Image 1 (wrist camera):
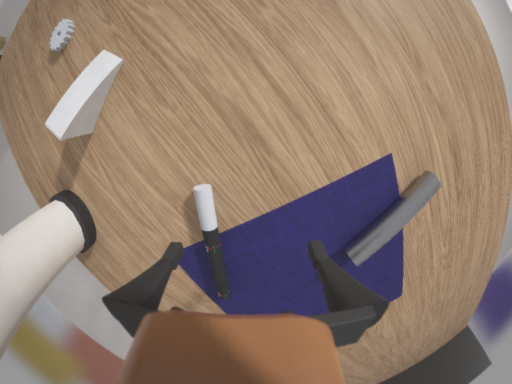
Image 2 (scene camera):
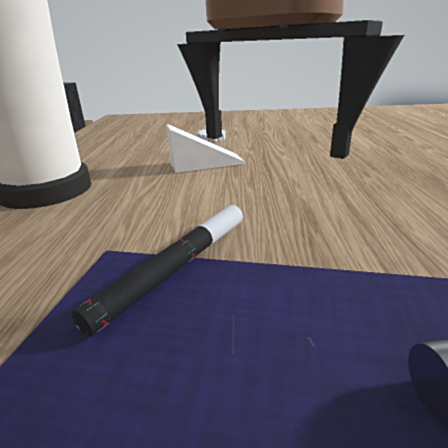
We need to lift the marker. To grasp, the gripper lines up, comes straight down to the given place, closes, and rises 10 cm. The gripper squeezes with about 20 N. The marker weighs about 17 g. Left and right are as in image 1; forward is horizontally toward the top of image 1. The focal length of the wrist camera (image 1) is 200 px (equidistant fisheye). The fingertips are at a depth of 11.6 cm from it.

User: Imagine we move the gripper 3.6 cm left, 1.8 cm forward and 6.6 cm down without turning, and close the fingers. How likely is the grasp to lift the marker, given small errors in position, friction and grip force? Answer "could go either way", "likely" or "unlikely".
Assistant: could go either way

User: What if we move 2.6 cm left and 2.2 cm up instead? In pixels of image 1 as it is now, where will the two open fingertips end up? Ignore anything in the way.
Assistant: (133, 264) and (266, 272)

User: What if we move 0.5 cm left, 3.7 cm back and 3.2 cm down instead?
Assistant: (196, 258) and (287, 258)

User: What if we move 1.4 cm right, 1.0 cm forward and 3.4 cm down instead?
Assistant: (213, 209) and (317, 206)

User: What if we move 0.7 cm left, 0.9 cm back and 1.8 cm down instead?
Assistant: (184, 242) and (291, 242)
